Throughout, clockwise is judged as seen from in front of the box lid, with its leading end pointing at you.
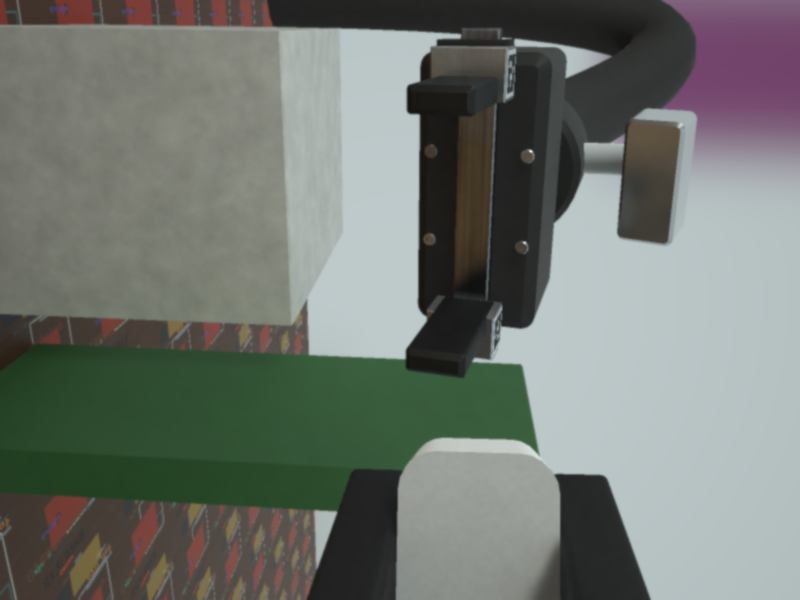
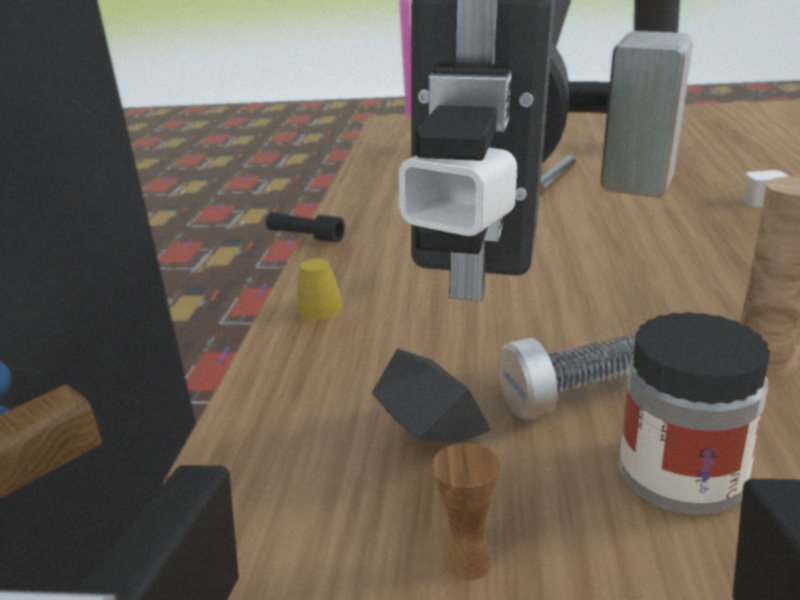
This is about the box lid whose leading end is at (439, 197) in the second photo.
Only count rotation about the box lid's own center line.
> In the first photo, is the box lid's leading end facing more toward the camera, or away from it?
away
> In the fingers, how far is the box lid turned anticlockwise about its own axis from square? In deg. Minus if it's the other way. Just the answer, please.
1
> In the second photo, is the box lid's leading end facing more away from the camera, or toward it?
toward
